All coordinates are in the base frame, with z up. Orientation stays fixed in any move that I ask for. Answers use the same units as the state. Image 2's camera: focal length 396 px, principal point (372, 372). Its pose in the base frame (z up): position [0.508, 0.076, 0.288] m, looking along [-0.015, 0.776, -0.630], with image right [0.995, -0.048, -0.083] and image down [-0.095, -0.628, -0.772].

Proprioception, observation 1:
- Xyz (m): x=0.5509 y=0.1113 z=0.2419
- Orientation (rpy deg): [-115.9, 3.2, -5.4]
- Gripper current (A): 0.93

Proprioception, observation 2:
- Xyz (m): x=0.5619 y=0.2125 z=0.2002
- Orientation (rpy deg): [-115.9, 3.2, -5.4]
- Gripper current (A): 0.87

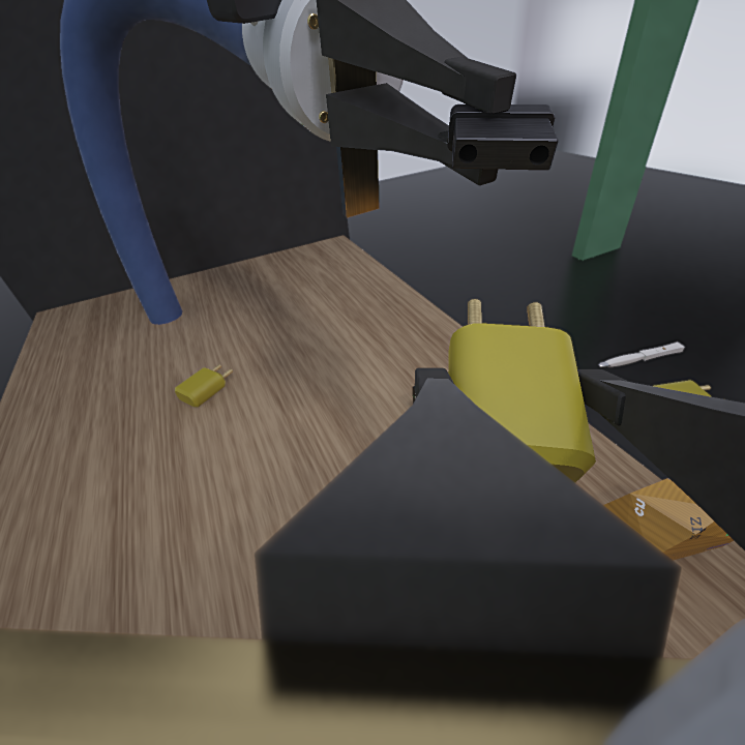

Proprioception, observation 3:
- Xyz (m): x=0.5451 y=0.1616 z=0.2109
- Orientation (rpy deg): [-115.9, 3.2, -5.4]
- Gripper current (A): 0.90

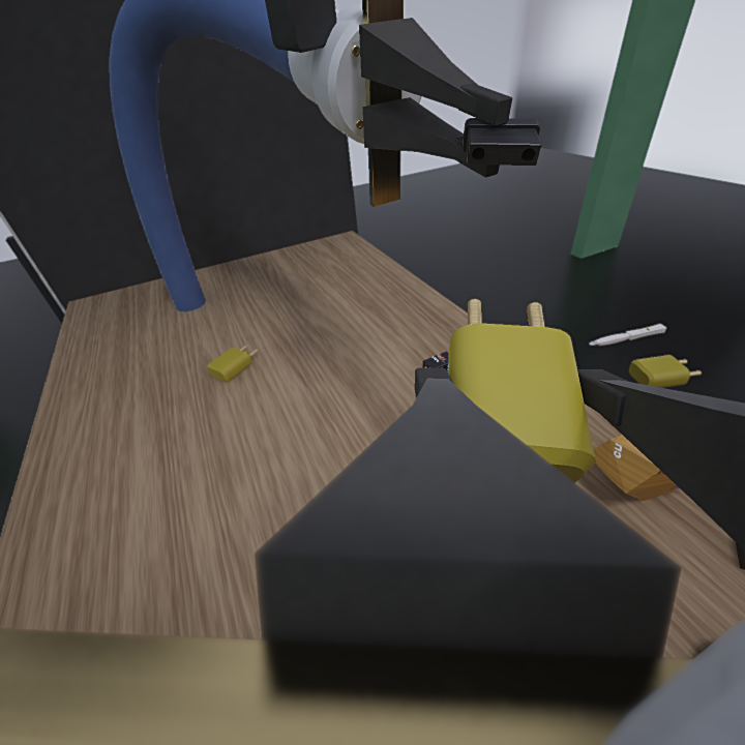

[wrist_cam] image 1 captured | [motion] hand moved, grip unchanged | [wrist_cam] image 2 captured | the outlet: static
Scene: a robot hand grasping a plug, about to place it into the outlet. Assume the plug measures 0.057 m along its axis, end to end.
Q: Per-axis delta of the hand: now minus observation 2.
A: x=-0.0168 y=-0.0509 z=0.0107

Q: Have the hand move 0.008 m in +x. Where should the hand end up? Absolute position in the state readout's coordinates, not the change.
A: x=0.5531 y=0.1616 z=0.2109
